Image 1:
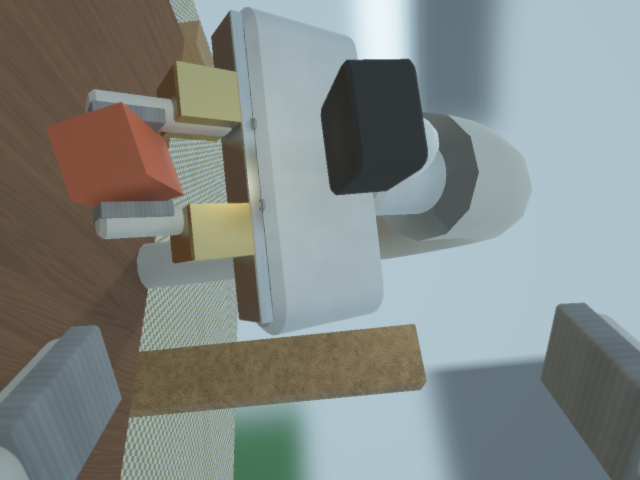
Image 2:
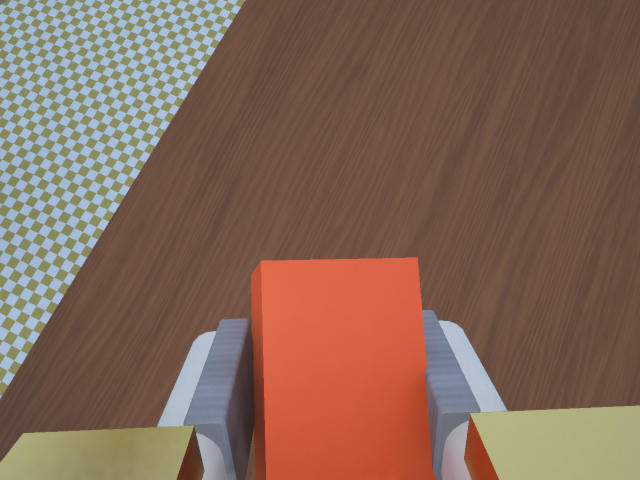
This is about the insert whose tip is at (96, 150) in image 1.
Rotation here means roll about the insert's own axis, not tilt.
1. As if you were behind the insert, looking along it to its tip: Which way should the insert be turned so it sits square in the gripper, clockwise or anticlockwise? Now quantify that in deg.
14° anticlockwise
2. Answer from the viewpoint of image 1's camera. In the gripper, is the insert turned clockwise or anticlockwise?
Anticlockwise
